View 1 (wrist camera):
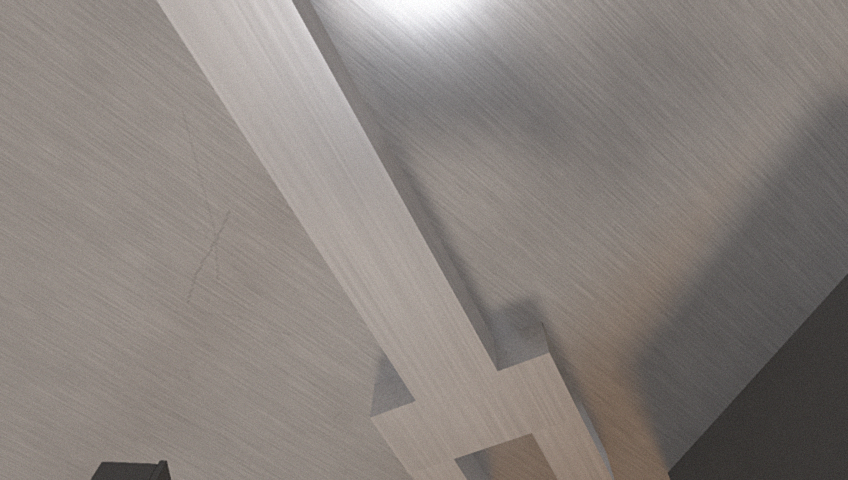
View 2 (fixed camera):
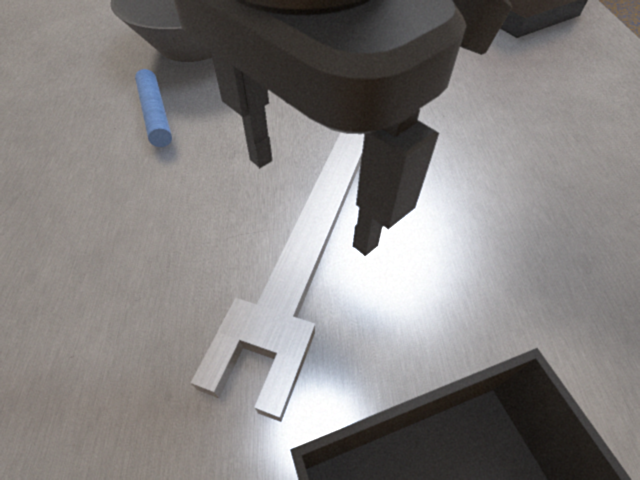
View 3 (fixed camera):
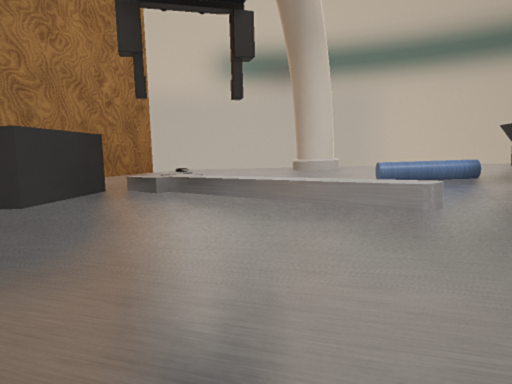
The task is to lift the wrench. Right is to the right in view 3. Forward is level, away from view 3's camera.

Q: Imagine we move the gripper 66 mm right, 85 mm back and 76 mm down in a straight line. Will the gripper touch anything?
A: Yes.
